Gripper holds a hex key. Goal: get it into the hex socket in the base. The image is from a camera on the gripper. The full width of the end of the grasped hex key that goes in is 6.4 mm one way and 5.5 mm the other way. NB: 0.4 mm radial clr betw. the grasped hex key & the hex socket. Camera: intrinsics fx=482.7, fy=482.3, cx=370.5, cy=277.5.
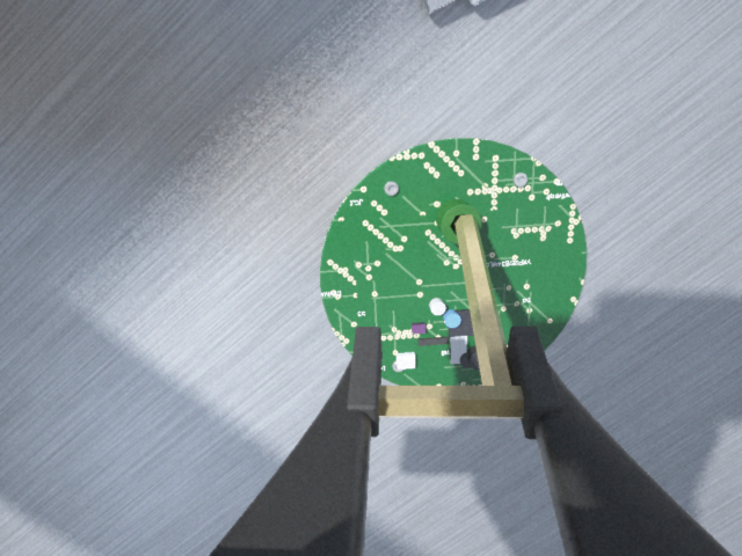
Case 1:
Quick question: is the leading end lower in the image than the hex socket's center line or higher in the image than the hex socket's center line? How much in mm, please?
higher, 1.0 mm

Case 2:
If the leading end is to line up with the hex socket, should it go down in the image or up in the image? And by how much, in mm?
down, 1.0 mm

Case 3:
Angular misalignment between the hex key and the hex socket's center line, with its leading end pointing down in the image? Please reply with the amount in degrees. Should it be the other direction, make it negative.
-17

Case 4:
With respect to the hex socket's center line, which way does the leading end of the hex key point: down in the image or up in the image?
up

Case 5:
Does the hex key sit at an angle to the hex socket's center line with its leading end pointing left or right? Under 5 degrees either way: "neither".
right

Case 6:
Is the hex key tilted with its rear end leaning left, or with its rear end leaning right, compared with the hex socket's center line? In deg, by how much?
left, 6 degrees

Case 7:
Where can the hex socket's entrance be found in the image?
[461, 225]

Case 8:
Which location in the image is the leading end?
[465, 222]

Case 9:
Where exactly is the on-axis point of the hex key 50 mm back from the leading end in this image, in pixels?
[490, 342]

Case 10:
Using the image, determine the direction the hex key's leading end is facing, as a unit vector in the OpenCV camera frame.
[0.05, -0.60, 0.80]

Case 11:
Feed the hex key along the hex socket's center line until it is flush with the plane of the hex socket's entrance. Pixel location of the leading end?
[465, 221]

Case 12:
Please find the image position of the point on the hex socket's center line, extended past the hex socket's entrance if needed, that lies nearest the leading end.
[462, 226]

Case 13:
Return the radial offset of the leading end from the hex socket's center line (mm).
1.3 mm
